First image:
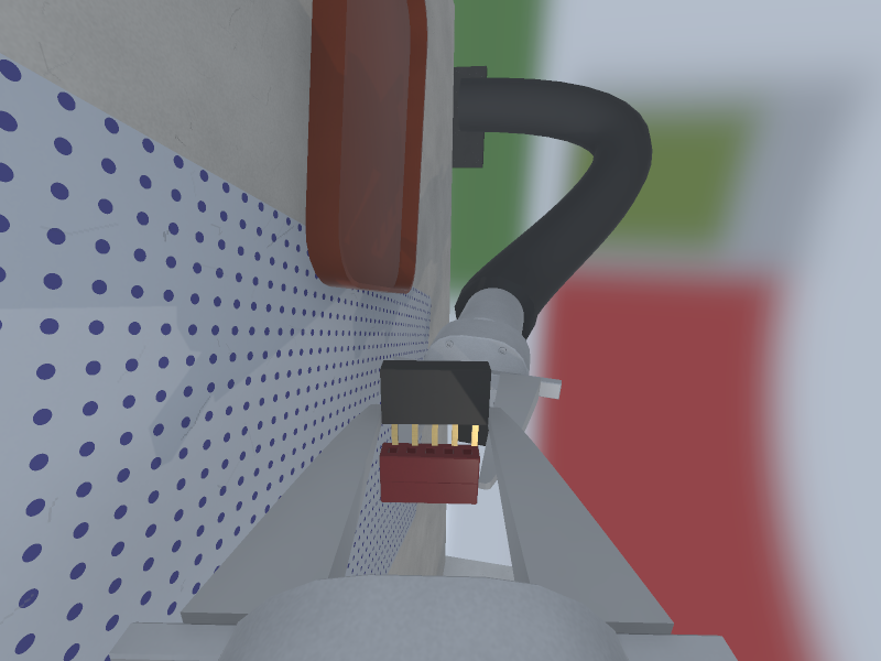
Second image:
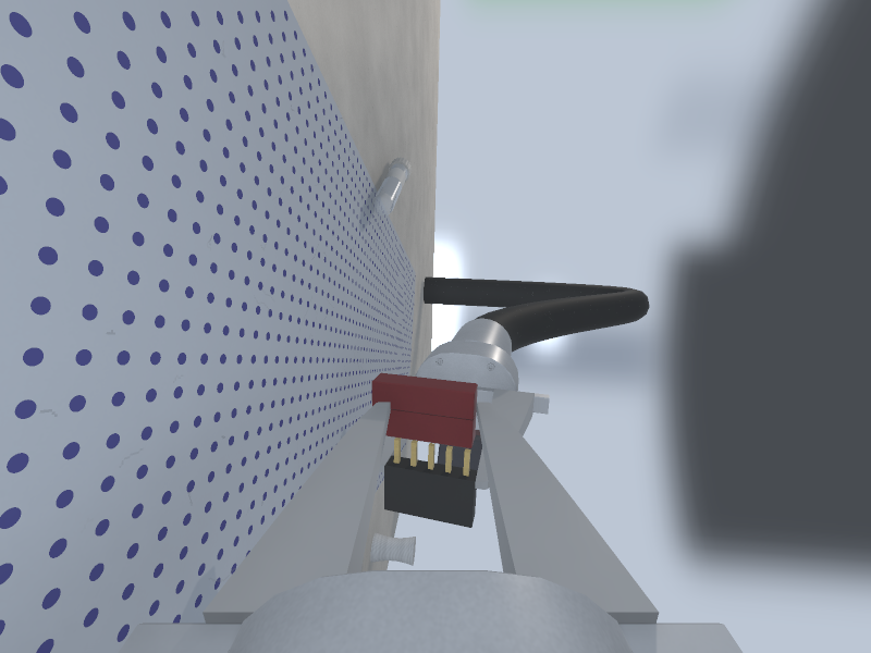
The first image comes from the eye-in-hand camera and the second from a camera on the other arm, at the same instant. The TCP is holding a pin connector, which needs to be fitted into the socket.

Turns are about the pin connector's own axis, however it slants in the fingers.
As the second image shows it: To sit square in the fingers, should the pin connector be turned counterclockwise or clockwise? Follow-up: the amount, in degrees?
Counterclockwise, 1°
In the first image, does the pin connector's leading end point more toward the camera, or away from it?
Away
